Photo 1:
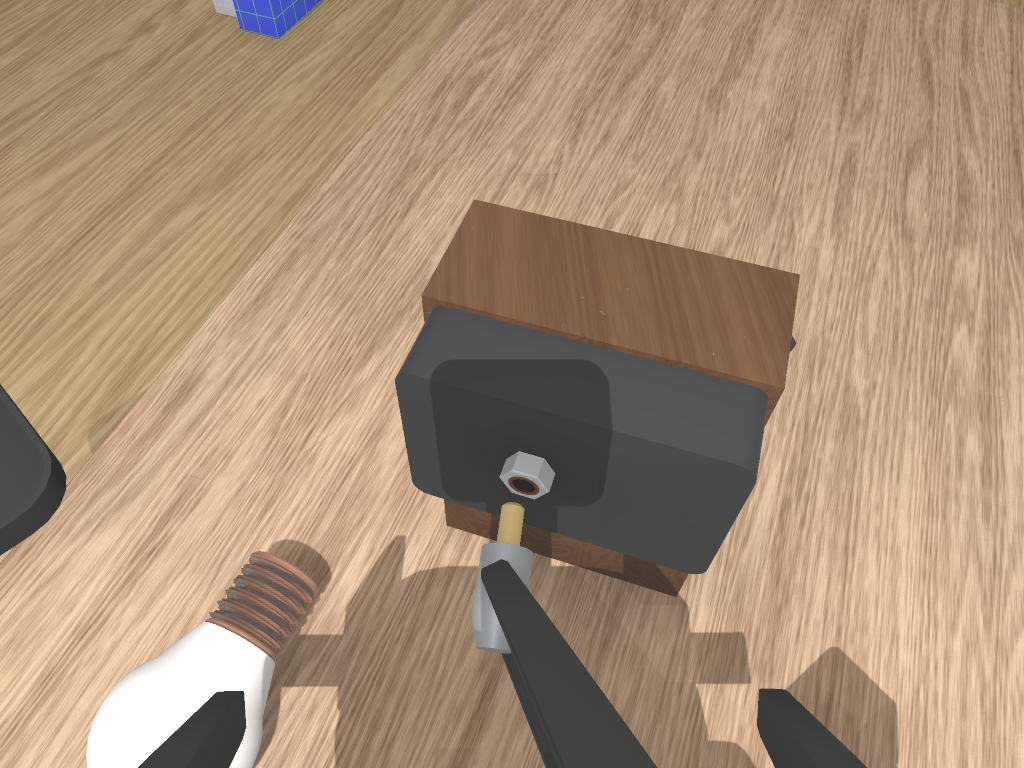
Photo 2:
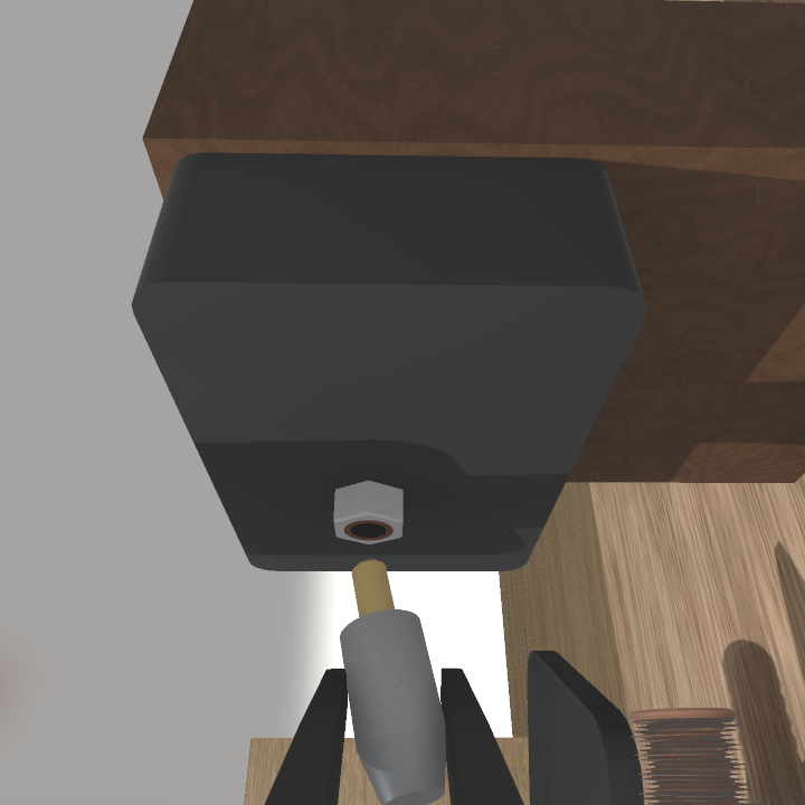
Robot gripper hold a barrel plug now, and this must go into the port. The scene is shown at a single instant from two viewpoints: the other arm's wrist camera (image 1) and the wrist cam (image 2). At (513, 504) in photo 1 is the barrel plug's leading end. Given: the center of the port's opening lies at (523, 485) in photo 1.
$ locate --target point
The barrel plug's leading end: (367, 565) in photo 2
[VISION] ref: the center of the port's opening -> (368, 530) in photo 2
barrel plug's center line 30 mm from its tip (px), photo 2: (407, 770)
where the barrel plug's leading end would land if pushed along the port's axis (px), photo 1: (520, 484)
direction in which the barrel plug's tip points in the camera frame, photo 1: [0.13, -0.89, 0.43]
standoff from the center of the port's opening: 0.006 m
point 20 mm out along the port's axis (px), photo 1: (497, 558)
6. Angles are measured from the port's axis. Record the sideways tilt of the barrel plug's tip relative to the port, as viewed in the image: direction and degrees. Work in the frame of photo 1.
Left, 11.8°
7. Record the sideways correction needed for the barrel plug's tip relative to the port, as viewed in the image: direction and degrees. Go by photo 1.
Right, 11.8°
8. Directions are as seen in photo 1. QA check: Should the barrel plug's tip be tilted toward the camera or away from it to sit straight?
The tip should be tilted 10.0° away from the camera.
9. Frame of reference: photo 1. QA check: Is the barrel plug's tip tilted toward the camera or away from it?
The tip is tilted 10.0° toward the camera.
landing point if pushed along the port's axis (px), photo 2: (368, 532)
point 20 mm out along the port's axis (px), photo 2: (365, 659)
